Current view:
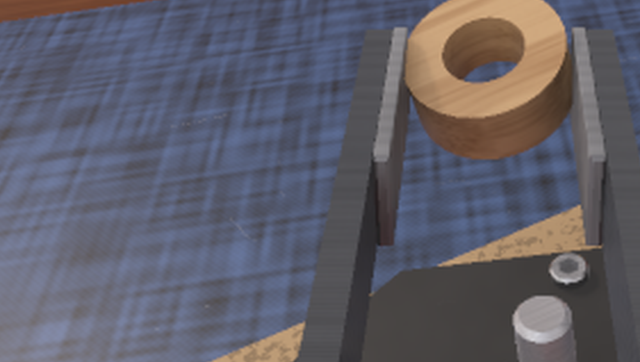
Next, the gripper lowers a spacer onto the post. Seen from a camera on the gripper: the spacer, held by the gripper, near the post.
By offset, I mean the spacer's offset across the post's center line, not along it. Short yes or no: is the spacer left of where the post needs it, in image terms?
Yes
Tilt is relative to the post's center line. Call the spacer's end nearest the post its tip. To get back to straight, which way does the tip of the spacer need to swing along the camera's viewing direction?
Toward the camera
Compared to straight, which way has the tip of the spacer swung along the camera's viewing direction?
Away from the camera
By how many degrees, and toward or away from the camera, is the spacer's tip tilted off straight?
15 degrees, away from the camera.
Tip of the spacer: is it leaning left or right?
Right.
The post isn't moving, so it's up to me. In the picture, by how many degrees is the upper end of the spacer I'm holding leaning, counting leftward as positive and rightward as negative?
6°
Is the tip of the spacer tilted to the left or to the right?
The tip is tilted to the right.
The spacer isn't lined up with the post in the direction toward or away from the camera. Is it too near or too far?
Too far
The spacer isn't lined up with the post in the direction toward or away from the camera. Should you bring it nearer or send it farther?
Nearer
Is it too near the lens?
No
